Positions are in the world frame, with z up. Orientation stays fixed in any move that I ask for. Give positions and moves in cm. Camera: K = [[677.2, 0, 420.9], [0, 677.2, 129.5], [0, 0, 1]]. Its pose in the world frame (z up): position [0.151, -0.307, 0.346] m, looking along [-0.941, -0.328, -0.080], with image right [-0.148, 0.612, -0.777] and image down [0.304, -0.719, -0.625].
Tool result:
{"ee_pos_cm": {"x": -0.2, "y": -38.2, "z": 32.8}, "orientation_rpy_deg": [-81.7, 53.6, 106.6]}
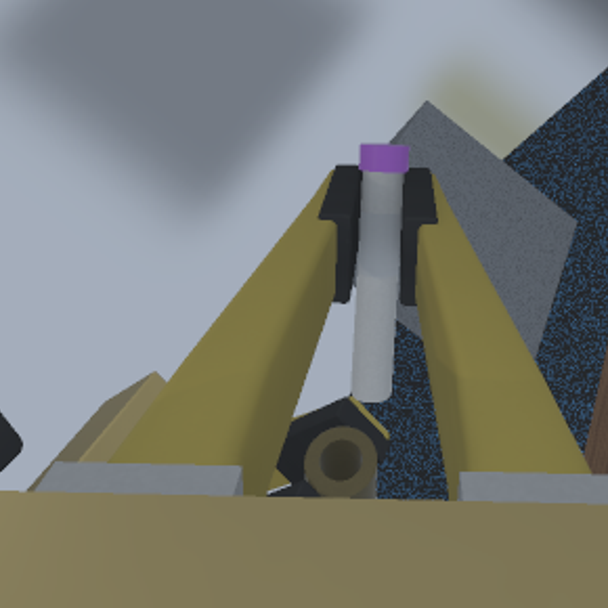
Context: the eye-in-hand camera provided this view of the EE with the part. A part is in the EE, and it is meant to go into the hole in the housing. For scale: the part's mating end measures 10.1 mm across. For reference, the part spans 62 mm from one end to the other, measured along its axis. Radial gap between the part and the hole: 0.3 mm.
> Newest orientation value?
[-81.7, 53.6, 106.6]
